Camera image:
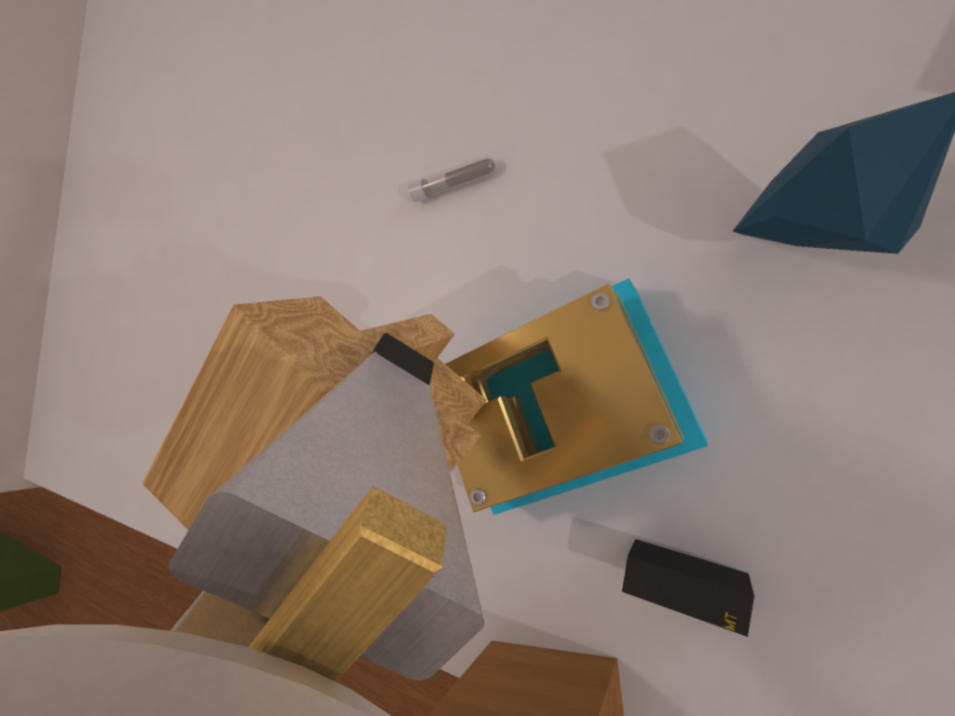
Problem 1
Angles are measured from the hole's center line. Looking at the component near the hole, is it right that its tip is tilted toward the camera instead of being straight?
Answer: No
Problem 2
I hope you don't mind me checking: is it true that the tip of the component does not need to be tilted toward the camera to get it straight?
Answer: No
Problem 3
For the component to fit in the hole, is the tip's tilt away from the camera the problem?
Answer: Yes
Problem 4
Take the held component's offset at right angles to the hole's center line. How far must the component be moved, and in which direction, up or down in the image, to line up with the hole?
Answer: 10.2 mm down
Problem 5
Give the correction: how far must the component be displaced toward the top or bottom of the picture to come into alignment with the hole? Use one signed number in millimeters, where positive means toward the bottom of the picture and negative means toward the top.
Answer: +10.2 mm
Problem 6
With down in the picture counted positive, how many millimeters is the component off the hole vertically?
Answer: -10.2 mm
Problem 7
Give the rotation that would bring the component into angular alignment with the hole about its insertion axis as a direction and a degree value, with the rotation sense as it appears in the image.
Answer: clockwise 25 deg
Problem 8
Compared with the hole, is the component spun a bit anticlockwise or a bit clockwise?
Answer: anticlockwise
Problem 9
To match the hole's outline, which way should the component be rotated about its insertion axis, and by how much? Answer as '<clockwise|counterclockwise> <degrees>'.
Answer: clockwise 25
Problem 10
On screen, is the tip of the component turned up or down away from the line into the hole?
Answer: up
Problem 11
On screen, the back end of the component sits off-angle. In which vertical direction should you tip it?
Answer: Up
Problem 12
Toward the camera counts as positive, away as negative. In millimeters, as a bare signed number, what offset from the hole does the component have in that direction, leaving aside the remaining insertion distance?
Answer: -31.5
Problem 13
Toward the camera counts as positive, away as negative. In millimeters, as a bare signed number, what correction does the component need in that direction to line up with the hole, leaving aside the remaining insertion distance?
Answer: 31.5
